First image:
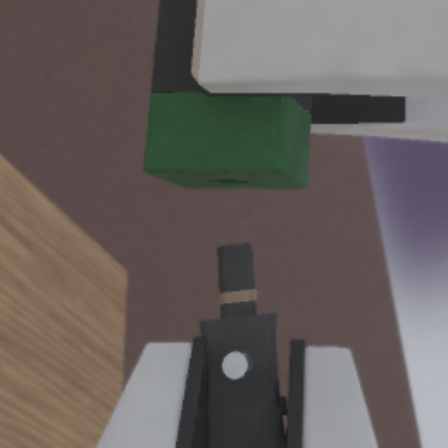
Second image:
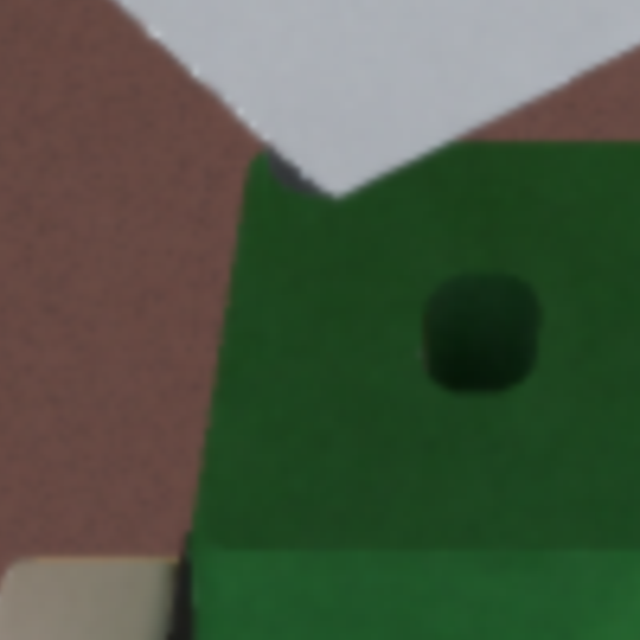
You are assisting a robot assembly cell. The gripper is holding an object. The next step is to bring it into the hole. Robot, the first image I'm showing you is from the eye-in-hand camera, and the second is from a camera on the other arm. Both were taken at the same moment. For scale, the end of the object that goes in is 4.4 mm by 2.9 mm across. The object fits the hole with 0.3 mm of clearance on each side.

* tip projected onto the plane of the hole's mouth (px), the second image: (335, 330)
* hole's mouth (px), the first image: (228, 181)
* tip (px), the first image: (234, 245)
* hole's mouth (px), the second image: (480, 331)
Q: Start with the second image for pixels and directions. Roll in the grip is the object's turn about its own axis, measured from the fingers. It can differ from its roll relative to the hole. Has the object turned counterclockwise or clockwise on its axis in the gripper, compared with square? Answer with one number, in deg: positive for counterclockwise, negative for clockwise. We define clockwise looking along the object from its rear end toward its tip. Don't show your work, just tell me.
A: 2
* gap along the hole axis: 7 mm
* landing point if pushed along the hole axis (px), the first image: (238, 185)
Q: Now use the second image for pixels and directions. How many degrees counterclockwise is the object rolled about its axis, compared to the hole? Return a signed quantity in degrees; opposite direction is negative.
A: -11
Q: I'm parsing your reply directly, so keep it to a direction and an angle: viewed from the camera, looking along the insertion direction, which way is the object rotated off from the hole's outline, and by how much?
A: clockwise 11°
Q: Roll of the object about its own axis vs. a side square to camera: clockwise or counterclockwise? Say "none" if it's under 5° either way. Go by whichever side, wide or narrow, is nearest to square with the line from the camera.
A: clockwise
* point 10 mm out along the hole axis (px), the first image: (223, 267)
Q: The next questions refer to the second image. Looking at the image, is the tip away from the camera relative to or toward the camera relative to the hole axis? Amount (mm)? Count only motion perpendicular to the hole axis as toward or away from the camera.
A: 0 mm
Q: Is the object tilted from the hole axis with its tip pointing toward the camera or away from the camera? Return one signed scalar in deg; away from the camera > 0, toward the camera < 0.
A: 8
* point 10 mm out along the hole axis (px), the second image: (473, 62)
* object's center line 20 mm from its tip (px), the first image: (245, 424)
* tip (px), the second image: (326, 137)
